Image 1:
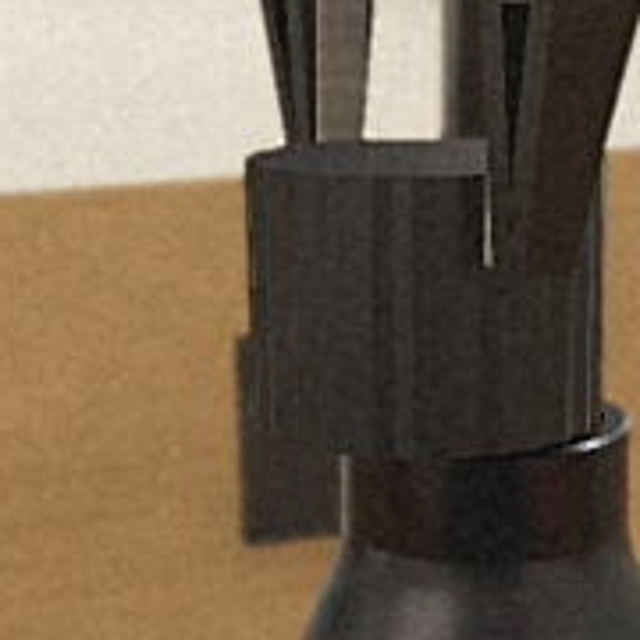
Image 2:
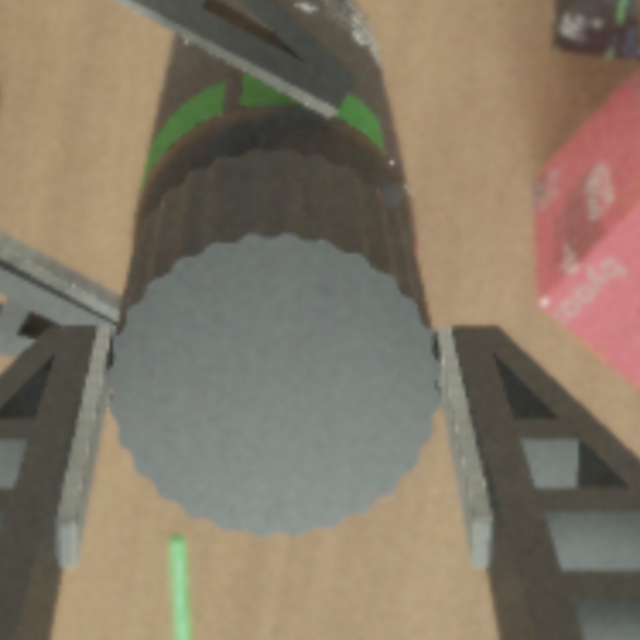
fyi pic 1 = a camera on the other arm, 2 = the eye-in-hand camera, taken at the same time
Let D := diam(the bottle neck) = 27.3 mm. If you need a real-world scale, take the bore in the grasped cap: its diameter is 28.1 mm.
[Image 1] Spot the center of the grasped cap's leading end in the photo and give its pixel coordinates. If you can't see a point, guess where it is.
x=427, y=411

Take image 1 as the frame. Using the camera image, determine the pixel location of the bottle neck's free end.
x=485, y=414

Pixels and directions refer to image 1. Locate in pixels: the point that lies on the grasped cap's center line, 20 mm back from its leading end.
x=425, y=194

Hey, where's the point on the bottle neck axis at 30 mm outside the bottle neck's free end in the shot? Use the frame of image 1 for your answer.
x=485, y=91

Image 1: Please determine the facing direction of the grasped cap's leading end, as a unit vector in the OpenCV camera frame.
[0.00, 0.97, 0.23]

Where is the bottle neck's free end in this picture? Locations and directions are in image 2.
x=274, y=333

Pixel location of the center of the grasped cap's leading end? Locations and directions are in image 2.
x=273, y=286

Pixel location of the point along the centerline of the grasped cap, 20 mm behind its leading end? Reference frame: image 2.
x=274, y=372

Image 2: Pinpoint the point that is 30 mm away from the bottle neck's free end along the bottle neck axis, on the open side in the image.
x=274, y=476

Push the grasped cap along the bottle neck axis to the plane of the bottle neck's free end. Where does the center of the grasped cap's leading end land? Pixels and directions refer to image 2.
x=273, y=282

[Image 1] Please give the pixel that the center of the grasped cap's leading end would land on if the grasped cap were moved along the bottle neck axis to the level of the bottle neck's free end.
x=427, y=422

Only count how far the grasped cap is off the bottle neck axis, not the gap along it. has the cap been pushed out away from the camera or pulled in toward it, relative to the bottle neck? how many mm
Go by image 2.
pulled in toward the camera, 6 mm
